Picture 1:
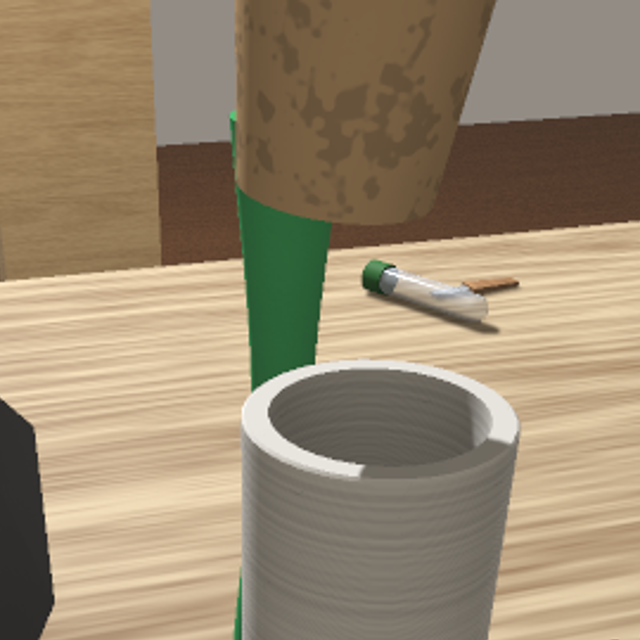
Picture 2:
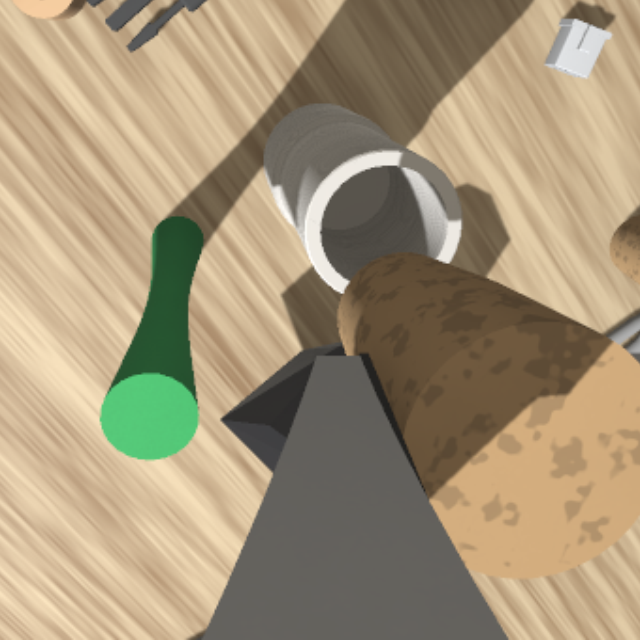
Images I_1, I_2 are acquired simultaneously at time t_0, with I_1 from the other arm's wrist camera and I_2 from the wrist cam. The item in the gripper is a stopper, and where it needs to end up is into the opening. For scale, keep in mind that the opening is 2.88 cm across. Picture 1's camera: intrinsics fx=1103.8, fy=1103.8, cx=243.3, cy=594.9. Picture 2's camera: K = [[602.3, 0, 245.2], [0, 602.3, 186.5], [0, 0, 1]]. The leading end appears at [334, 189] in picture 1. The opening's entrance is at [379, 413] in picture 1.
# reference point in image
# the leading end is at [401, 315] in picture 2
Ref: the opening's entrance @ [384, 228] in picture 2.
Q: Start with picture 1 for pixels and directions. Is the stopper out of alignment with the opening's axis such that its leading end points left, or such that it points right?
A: left

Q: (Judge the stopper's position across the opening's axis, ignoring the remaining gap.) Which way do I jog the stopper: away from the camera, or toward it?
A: toward
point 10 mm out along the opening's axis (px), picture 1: [385, 339]
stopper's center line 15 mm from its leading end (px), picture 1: [354, 53]
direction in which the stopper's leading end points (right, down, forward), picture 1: [-0.10, 0.79, 0.61]
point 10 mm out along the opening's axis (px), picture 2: [398, 243]
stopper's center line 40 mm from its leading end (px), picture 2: [512, 431]
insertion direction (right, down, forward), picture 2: [-0.06, -0.23, 0.97]
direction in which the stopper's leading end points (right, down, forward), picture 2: [-0.07, -0.13, 0.99]
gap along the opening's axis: 26 mm
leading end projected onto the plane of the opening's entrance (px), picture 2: [365, 264]
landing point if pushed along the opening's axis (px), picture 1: [325, 392]
